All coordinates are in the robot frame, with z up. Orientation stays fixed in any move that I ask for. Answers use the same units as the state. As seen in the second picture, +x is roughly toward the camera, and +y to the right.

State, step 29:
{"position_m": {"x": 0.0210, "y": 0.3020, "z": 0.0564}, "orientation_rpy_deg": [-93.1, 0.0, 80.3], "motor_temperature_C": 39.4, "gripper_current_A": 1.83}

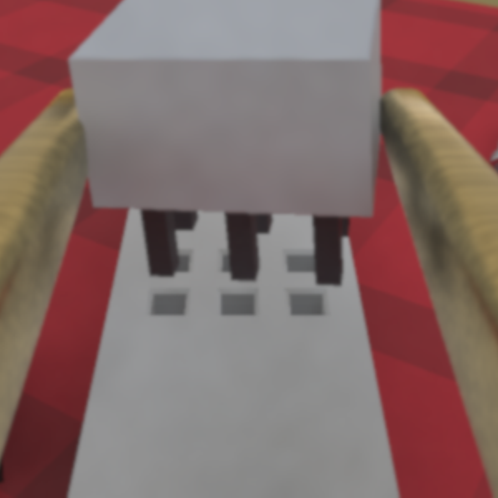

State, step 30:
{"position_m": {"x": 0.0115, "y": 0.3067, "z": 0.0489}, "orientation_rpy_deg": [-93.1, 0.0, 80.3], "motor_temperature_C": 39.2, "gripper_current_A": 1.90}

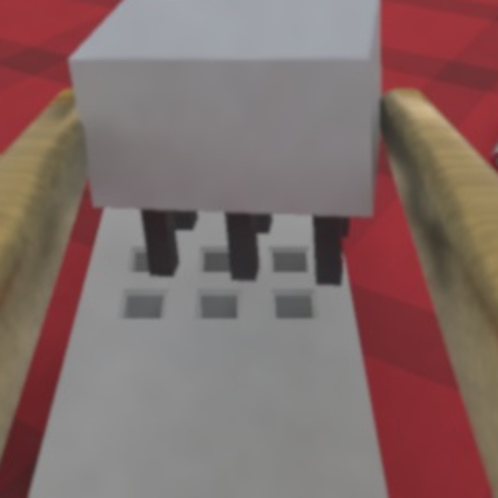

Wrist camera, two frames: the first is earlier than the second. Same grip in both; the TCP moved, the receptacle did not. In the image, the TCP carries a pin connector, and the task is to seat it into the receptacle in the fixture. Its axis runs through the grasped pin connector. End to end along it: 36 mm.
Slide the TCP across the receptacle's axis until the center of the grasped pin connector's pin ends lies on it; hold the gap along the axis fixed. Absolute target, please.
{"x": 0.0007, "y": 0.3032, "z": 0.0489}

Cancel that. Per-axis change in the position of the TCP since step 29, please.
{"x": -0.0095, "y": 0.0047, "z": -0.0075}

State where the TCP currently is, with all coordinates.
{"x": 0.0115, "y": 0.3067, "z": 0.0489}
